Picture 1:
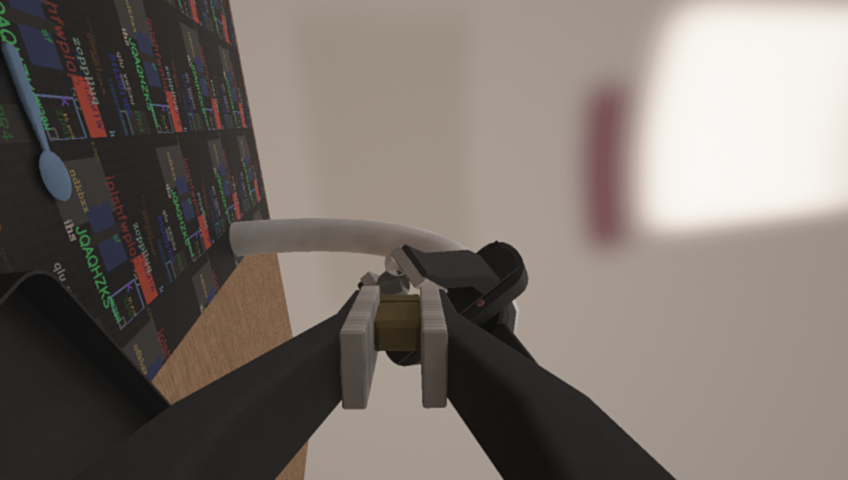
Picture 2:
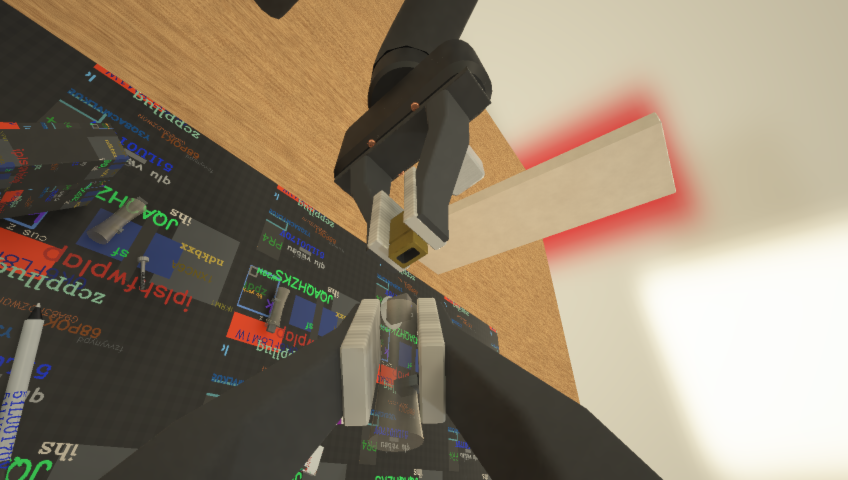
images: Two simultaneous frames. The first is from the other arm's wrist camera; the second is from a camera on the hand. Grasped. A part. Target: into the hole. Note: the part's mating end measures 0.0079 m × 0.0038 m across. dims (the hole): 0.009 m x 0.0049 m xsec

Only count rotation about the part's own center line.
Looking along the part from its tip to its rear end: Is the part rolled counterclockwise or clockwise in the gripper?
clockwise
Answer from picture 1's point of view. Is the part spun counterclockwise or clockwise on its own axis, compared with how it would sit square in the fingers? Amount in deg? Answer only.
23.3° clockwise
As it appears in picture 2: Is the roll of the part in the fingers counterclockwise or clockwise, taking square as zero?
counterclockwise
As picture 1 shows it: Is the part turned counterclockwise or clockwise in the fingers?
clockwise
